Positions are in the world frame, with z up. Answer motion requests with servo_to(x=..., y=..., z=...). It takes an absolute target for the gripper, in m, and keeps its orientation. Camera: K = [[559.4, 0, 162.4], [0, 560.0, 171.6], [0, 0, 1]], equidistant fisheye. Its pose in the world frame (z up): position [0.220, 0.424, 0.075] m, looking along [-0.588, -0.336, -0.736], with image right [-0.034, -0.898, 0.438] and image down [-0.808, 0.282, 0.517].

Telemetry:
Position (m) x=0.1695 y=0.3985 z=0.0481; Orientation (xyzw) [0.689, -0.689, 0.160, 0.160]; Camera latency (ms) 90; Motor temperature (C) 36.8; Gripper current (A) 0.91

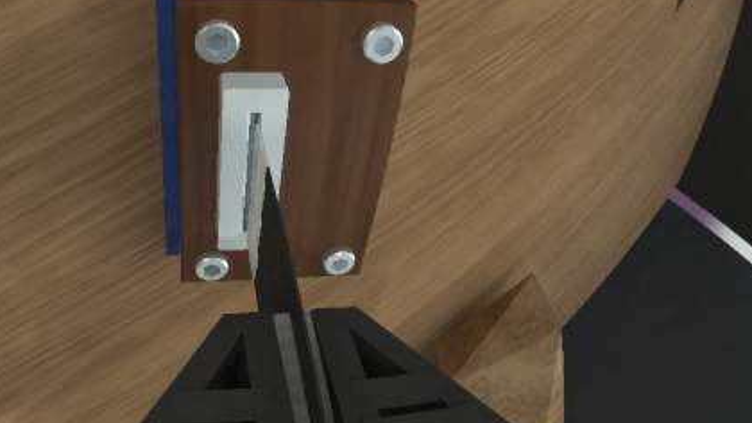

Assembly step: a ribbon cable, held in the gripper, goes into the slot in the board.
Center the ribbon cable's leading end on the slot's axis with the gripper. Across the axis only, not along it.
servo_to(x=0.1695, y=0.3985, z=0.0481)
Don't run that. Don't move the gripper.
servo_to(x=0.1695, y=0.3985, z=0.0481)
